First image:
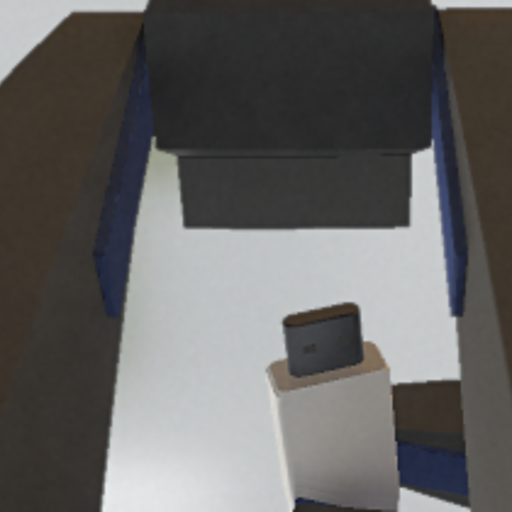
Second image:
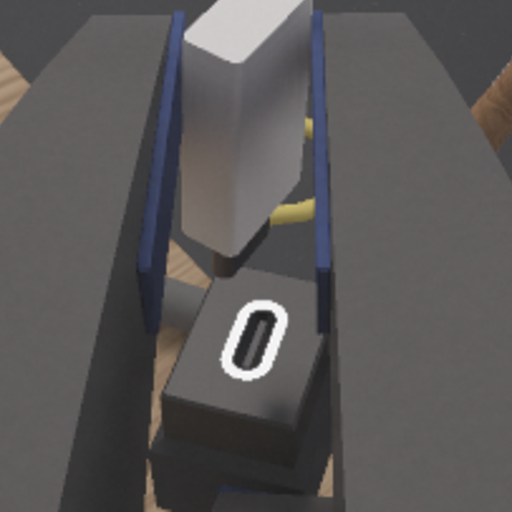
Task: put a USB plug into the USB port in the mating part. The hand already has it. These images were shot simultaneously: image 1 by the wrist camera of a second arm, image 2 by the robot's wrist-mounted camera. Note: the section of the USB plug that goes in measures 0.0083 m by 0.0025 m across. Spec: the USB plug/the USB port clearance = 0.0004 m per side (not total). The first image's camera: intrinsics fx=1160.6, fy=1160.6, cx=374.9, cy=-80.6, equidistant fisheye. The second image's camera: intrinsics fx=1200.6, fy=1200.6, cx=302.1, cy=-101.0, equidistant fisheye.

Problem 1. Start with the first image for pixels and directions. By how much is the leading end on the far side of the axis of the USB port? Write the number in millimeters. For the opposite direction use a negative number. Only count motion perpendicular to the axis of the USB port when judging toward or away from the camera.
0.7
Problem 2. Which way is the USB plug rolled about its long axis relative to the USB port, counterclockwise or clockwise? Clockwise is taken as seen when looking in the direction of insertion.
Clockwise
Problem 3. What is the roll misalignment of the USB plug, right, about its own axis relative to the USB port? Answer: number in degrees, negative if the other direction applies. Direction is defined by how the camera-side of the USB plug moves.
16
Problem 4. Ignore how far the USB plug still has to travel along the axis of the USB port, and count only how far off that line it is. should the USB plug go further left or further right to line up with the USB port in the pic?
further left
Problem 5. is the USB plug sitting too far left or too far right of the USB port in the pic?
too far right
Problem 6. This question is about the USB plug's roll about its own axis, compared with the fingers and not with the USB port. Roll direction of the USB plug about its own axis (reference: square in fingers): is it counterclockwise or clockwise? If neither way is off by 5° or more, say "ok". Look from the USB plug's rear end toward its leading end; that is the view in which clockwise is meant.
Clockwise
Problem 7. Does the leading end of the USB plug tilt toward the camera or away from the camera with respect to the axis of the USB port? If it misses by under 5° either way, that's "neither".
neither
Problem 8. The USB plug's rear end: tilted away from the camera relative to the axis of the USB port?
No
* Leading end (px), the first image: x=320, y=313
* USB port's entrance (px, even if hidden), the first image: x=299, y=188
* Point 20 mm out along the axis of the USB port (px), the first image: x=306, y=346
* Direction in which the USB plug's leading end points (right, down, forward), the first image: [-0.07, -0.96, -0.28]
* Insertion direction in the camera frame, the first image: [0.00, -0.94, -0.34]
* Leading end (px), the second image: x=240, y=251
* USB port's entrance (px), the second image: x=254, y=339
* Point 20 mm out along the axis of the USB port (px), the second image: x=252, y=214
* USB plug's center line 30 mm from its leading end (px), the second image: x=249, y=25
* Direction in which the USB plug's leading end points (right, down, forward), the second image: [-0.06, 0.81, 0.58]
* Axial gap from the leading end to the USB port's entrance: 16.1 mm
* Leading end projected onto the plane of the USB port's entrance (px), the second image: x=243, y=349
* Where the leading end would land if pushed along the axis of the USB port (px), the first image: x=316, y=184
